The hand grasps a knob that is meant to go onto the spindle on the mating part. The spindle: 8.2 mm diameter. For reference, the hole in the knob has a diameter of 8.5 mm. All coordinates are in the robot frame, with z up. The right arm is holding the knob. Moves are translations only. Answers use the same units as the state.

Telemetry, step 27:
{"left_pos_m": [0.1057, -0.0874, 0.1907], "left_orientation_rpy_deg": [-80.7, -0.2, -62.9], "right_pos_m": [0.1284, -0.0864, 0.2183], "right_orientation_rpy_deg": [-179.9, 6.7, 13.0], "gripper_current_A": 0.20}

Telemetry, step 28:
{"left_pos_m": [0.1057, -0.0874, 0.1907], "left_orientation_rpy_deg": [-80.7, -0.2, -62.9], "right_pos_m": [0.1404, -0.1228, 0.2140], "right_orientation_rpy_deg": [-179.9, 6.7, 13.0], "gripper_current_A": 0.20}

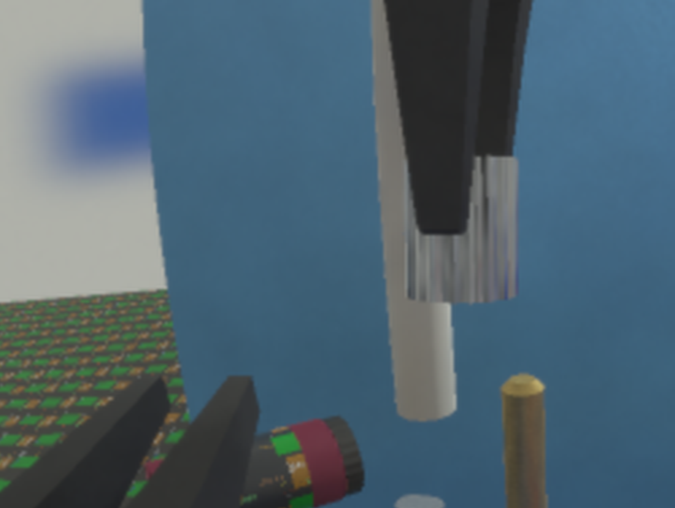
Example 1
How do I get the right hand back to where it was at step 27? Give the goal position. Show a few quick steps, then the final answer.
Now at [0.1404, -0.1228, 0.2140]
Move by [-0.0120, 0.0364, 0.0043]
x: 0.1404 - 0.0120 = 0.1284
y: -0.1228 + 0.0364 = -0.0864
z: 0.2140 + 0.0043 = 0.2183
So: [0.1284, -0.0864, 0.2183]
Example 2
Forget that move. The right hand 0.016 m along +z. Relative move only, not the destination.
[0.0000, 0.0000, 0.0160]
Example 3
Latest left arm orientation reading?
[-80.7, -0.2, -62.9]
